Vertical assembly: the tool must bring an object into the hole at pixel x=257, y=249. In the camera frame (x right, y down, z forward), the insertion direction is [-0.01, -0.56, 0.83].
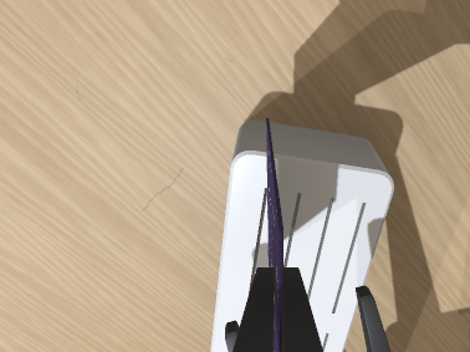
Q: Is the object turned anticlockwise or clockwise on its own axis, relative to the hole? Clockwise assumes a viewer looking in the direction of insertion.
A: Anticlockwise
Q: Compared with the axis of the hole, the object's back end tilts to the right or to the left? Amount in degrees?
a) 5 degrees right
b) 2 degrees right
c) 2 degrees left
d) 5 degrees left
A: b
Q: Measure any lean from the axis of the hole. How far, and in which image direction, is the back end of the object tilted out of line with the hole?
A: 2° to the right
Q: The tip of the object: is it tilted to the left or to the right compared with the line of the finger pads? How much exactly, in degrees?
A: Left, 3 degrees
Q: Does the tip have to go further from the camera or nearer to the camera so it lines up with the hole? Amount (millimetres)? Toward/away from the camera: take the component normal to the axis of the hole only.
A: Further, 26.8 mm
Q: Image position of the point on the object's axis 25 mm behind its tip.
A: (270, 220)
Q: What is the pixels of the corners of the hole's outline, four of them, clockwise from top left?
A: (264, 190), (268, 190), (250, 301), (247, 301)
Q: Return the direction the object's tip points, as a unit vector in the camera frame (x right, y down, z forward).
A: [-0.05, -0.56, 0.83]
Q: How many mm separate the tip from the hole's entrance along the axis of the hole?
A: 3.0 mm
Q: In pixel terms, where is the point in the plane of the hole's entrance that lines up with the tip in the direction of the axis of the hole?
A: (268, 188)
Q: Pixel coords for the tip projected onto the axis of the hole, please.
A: (256, 253)
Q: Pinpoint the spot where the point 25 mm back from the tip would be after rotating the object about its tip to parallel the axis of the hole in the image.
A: (268, 220)
